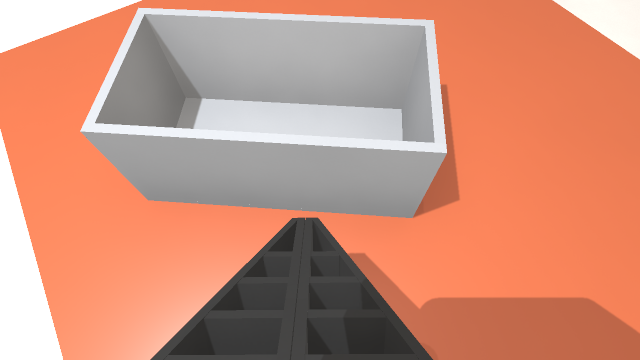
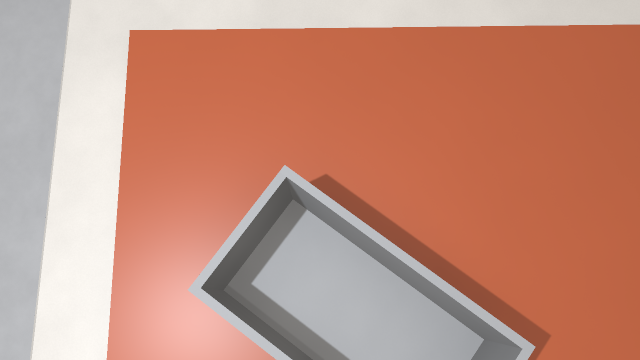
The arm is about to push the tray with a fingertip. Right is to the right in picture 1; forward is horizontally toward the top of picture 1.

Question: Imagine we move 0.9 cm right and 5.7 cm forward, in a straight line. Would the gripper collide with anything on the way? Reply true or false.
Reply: true
